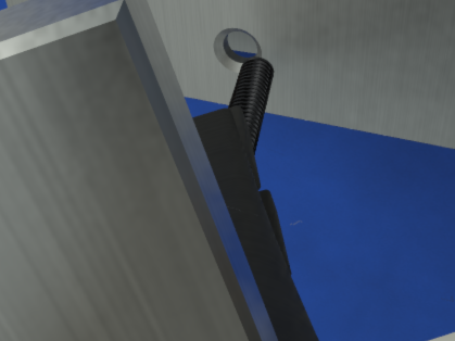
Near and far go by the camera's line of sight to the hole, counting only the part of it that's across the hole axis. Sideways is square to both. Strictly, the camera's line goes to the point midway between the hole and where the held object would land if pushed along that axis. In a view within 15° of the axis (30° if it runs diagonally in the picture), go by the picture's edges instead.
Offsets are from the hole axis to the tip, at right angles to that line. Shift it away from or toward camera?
Away
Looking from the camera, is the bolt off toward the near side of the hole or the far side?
Near side
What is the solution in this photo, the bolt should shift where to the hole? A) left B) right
A
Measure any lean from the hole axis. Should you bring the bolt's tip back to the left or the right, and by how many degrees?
The right, 11°
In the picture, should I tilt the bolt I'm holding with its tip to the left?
No
